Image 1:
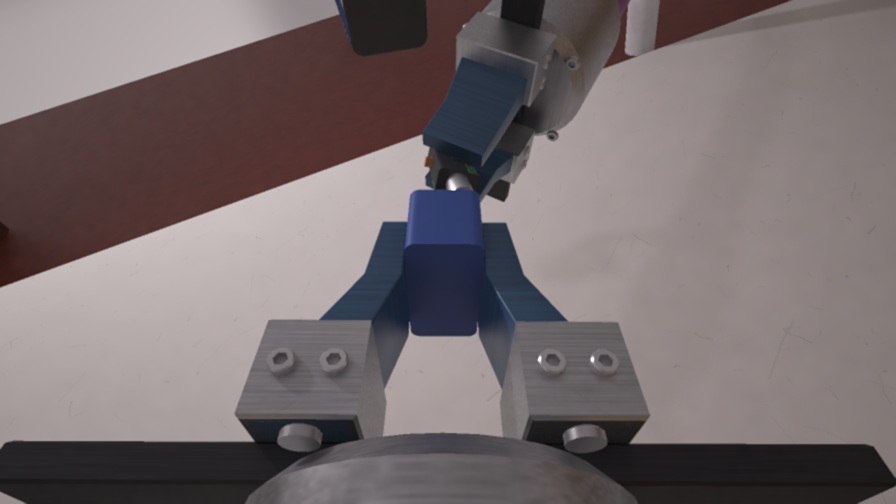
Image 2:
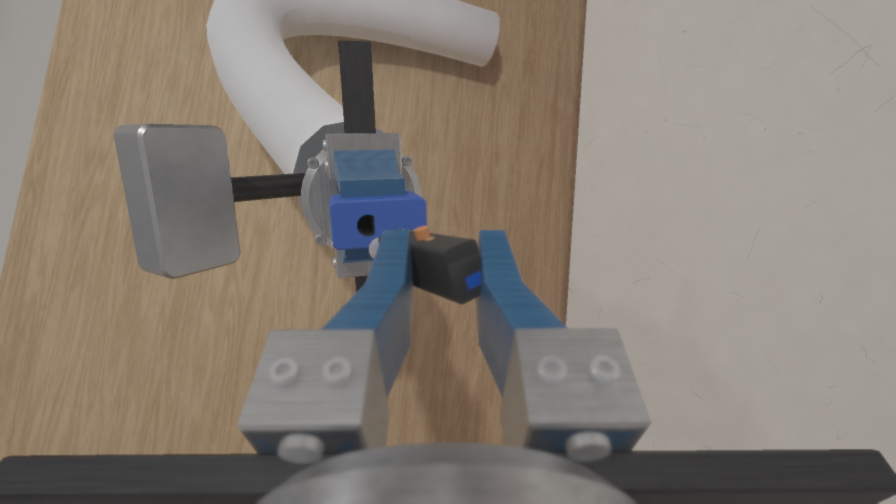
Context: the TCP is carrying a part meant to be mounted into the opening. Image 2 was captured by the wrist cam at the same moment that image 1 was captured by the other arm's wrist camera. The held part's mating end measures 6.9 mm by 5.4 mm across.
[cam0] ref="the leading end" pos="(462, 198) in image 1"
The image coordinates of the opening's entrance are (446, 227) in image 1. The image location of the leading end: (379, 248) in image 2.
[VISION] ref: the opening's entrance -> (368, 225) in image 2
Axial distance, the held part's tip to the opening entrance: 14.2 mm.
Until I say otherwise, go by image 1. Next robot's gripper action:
Swing the part's back end 7° right and 17° closer to the camera, pivoting on its leading end. Turn it 13° clockwise, as seen from its back end. Move the part 4.5 mm left and 2.1 mm closer to the camera. Then guide it straight in.
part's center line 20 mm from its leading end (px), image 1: (453, 176)
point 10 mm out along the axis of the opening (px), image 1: (446, 201)
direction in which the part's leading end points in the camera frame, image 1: [0.11, 0.46, -0.88]
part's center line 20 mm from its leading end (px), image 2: (409, 256)
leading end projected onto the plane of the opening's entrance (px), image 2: (374, 238)
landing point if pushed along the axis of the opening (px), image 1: (464, 233)

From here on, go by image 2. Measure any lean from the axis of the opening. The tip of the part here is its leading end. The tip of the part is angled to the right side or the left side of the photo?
It is angled to the left side.
